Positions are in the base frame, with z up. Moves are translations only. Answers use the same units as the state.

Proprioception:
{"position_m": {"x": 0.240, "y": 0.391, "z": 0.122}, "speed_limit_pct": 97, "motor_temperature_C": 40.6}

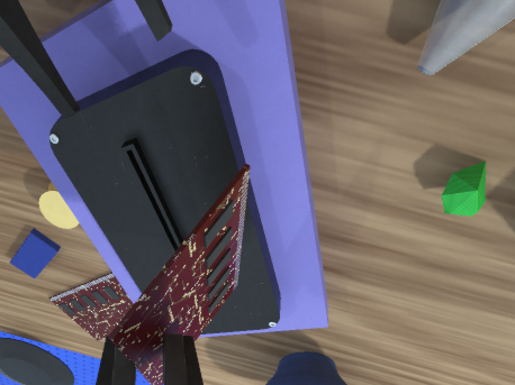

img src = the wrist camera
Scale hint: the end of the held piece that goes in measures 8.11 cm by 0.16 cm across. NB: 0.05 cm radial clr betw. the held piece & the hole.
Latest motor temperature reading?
40.6 C
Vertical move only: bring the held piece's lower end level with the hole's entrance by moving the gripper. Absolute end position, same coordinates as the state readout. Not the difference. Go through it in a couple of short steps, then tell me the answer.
Now at {"x": 0.240, "y": 0.391, "z": 0.122}
Move by {"x": 0.000, "y": 0.000, "z": -0.027}
x: 0.240 + 0.000 = 0.240
y: 0.391 + 0.000 = 0.391
z: 0.122 - 0.027 = 0.095
Answer: {"x": 0.240, "y": 0.391, "z": 0.095}
